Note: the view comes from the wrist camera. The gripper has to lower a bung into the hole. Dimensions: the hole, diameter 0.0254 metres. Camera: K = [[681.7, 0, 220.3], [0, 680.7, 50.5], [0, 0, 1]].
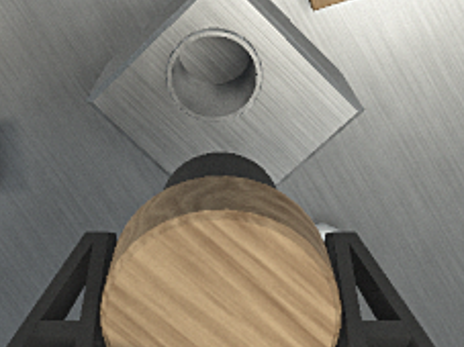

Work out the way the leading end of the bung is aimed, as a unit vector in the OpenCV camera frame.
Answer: [-0.01, -0.25, 0.97]
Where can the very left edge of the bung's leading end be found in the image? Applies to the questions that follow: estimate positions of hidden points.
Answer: (160, 206)
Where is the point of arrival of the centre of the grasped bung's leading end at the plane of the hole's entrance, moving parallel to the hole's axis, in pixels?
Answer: (220, 91)
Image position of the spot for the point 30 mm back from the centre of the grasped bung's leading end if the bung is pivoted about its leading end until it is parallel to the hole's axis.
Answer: (219, 301)
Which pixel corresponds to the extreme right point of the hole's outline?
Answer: (257, 77)
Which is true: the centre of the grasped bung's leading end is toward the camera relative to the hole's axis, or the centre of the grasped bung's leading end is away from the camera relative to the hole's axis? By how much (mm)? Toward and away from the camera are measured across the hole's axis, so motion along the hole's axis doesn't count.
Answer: Away, 4.3 mm
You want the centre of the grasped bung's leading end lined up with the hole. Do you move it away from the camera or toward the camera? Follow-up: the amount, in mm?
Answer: Toward, 4.3 mm
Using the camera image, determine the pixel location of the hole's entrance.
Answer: (214, 77)
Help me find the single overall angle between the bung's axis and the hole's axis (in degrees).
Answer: 0.3 degrees
